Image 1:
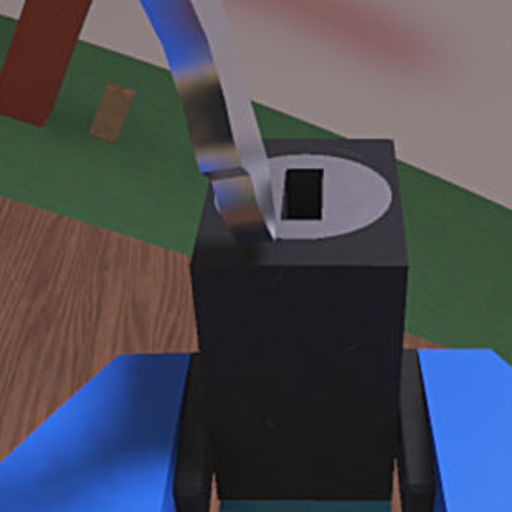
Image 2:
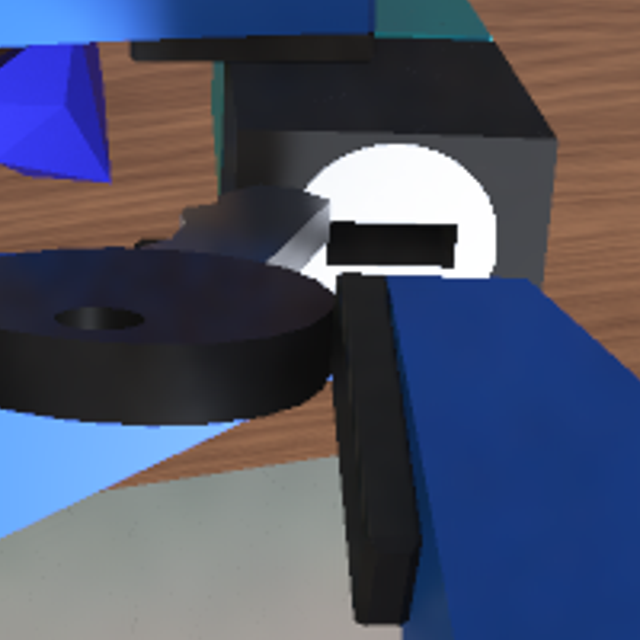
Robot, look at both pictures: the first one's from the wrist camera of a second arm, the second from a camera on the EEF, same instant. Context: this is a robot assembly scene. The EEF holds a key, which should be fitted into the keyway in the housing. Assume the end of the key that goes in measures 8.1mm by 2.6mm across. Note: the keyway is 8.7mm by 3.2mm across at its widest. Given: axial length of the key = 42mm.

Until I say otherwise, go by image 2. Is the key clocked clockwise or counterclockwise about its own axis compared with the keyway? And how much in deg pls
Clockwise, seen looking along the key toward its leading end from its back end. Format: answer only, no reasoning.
0°
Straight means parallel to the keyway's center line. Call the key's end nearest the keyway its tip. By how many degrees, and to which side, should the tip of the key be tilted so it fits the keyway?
12° to the left
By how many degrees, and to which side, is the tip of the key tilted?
12° to the right
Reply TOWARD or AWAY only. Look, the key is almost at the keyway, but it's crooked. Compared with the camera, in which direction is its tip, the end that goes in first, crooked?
AWAY
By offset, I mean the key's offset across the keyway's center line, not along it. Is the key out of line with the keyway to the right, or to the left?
left
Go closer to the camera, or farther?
Farther.
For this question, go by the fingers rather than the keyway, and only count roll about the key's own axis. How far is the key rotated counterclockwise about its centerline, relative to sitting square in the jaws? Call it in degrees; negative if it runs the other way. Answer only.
-1
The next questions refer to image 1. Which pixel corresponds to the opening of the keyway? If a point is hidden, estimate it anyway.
(302, 193)
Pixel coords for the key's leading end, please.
(257, 230)
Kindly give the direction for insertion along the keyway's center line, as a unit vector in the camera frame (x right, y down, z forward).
[-0.02, 0.69, 0.72]
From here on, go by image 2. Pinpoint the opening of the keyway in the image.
(392, 244)
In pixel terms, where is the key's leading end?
(276, 206)
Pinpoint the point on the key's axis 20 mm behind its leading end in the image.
(201, 270)
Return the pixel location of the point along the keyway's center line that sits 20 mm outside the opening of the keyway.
(432, 376)
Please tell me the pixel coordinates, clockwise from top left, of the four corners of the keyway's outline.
(328, 220), (458, 224), (454, 268), (325, 265)
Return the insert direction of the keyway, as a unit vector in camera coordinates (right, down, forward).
[-0.03, -0.52, 0.86]
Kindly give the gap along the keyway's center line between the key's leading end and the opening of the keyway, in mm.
1 mm
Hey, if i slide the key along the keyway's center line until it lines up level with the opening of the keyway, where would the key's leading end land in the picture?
(275, 199)
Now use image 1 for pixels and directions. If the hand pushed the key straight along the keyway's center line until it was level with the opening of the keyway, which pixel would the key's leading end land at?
(258, 245)
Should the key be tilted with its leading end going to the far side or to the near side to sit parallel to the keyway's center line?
Near side
